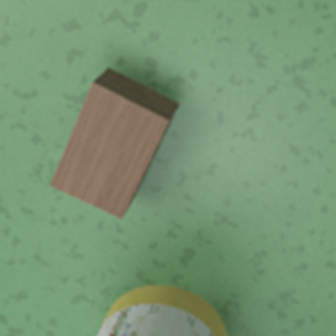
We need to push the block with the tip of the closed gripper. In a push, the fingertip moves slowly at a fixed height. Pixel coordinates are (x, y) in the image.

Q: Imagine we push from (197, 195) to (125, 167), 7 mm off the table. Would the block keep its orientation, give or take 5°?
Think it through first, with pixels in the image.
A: In the image, it goes mostly left.
The center of mass is at (115, 144).
The push's line passes below the center of mass.
Pushing left, below the center of mass, turns it clockwise.
Answer: No.
